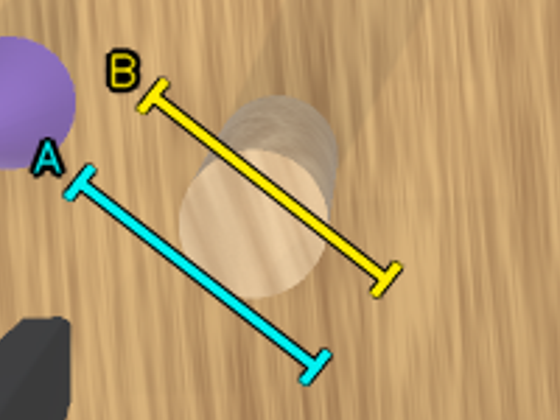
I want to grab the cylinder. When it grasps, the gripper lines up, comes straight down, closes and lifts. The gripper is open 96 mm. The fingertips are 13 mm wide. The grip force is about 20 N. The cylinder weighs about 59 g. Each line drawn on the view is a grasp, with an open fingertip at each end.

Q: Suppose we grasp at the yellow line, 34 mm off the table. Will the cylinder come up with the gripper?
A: Yes.
